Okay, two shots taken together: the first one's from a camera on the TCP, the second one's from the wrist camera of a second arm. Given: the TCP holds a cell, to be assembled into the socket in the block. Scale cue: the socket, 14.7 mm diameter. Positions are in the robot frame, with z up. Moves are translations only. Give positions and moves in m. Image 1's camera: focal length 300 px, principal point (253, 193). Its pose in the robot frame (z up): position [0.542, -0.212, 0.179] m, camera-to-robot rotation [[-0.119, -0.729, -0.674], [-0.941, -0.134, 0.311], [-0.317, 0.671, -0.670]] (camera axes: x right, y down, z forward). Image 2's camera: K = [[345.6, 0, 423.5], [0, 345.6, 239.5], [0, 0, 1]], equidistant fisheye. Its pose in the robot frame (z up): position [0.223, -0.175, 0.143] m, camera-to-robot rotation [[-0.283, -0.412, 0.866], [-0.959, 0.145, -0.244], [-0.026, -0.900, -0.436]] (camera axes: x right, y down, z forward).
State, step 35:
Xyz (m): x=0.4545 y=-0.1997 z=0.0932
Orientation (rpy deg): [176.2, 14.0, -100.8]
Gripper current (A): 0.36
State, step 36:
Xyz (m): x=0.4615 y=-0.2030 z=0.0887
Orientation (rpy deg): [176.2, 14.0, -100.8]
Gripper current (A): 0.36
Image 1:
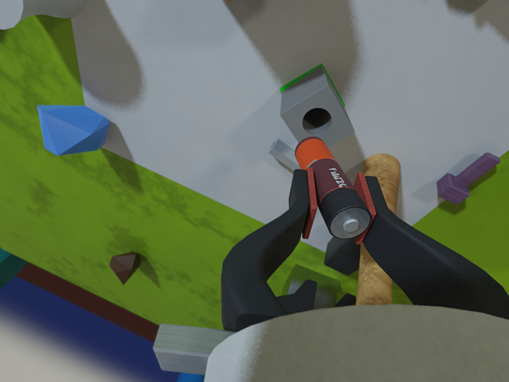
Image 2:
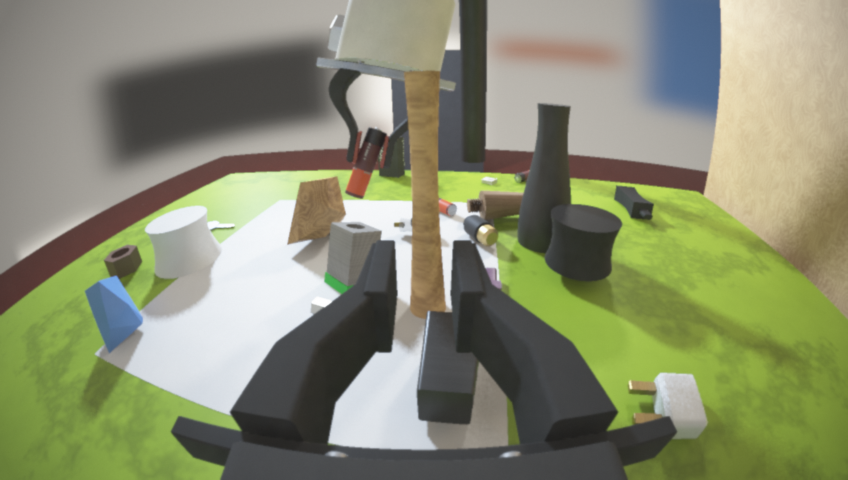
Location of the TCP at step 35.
x=0.4545 y=-0.1997 z=0.0932
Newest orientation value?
[176.2, 14.0, -100.8]
